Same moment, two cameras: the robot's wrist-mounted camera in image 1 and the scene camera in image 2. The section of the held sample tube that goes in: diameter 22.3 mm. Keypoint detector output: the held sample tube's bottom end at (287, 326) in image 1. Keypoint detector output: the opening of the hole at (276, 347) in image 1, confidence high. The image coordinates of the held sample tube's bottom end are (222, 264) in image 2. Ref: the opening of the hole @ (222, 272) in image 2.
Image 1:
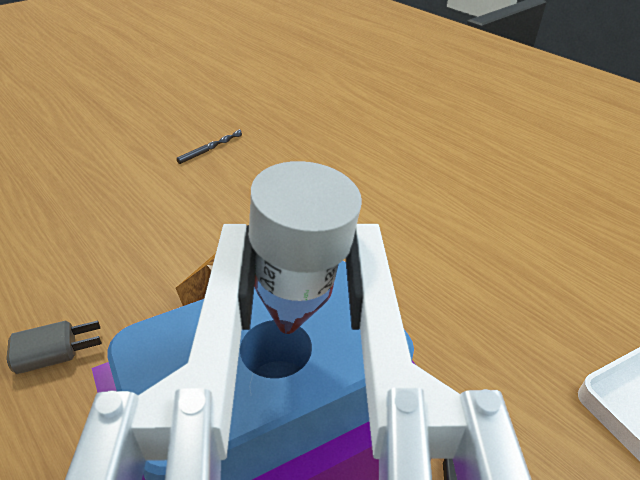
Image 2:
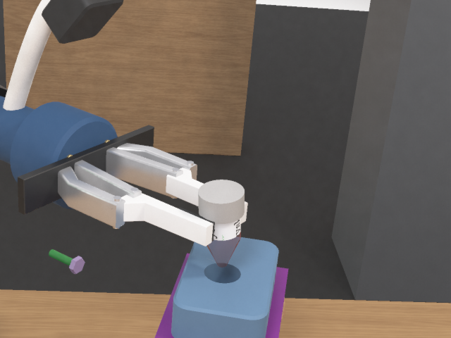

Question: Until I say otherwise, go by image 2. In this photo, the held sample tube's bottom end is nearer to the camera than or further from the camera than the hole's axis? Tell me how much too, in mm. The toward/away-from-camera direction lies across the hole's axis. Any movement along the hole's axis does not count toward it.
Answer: 4 mm nearer
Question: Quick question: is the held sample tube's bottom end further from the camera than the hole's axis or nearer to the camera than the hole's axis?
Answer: Nearer
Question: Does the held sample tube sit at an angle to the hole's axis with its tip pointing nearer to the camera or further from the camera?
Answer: Further
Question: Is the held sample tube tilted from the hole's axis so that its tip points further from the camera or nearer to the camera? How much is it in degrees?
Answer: 5° further
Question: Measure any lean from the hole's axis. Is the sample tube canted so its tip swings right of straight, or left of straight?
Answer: Right
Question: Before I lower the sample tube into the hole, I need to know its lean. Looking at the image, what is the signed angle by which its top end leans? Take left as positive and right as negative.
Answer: 5°
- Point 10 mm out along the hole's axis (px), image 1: (274, 327)
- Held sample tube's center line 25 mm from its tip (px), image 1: (295, 270)
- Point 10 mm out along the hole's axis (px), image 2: (223, 259)
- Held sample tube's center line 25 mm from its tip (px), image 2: (221, 230)
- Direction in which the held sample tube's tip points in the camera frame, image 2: [0.01, 0.87, 0.49]
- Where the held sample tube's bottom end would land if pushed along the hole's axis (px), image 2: (221, 276)
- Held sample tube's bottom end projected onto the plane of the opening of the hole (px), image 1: (287, 343)
